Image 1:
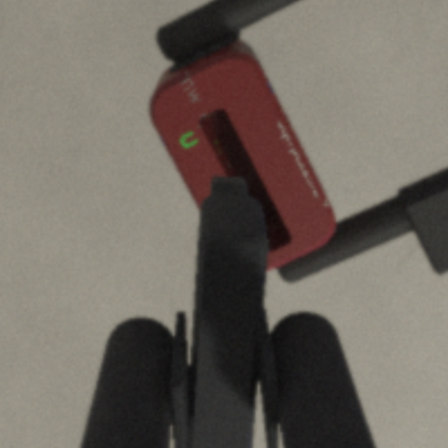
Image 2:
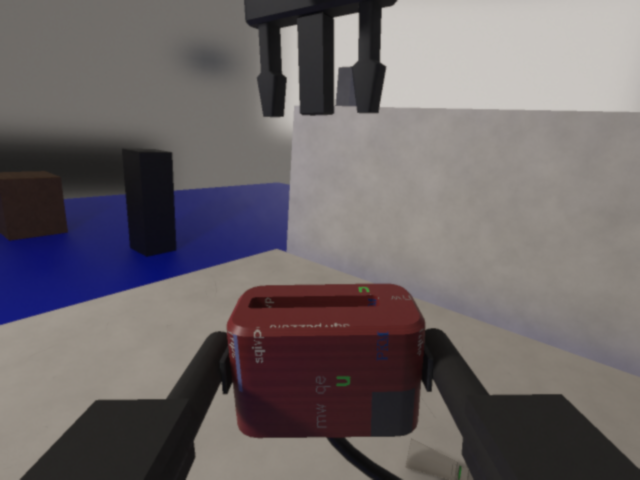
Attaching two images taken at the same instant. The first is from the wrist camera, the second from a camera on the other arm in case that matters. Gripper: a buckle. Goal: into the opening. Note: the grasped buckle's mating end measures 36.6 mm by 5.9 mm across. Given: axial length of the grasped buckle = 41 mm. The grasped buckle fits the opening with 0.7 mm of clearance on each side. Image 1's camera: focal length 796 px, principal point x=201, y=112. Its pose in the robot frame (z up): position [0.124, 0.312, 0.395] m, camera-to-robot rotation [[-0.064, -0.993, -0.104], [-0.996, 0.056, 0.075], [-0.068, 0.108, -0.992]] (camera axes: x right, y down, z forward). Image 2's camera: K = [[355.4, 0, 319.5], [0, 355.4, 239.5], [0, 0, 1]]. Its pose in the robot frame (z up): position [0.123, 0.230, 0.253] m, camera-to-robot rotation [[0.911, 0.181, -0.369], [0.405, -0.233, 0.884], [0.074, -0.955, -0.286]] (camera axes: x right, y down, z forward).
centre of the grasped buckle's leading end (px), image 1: x=222, y=266
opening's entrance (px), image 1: x=246, y=181
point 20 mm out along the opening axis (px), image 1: x=249, y=206
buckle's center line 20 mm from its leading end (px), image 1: x=222, y=315
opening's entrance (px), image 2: x=314, y=301
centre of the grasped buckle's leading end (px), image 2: x=317, y=115
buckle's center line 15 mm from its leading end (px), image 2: x=316, y=52
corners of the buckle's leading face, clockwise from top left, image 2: x=262, y=116, x=370, y=112, x=379, y=113, x=275, y=117
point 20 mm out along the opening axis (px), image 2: x=312, y=236
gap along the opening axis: 51.8 mm
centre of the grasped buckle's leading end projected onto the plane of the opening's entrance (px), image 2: x=321, y=292
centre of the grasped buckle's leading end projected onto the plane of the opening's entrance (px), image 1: x=220, y=184
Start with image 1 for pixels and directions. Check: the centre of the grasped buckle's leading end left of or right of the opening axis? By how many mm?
6.2 mm left
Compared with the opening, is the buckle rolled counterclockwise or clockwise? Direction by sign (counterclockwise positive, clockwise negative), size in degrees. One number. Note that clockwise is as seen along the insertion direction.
-31
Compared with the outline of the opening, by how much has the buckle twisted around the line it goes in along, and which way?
Clockwise, 31°.
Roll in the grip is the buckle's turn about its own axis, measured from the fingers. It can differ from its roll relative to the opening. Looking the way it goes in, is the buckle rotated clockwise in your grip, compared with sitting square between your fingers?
Yes
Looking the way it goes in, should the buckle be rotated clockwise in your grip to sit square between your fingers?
No
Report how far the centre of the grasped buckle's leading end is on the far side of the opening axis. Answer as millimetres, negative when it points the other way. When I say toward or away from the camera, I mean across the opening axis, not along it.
0.4
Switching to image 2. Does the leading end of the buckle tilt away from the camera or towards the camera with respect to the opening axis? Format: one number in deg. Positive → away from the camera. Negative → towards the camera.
0
